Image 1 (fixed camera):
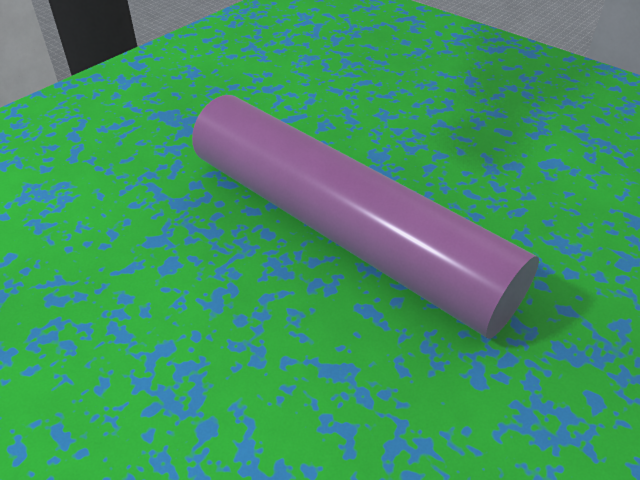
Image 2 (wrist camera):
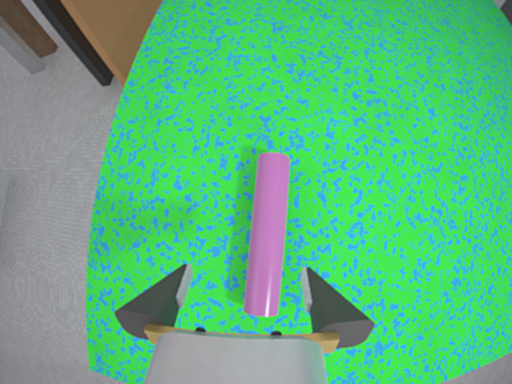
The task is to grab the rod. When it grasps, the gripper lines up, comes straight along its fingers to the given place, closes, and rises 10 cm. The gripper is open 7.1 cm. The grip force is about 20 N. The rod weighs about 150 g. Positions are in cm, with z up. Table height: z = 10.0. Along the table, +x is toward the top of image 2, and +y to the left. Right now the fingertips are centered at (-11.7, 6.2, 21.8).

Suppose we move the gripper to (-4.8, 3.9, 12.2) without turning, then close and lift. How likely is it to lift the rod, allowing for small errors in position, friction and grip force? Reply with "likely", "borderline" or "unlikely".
likely
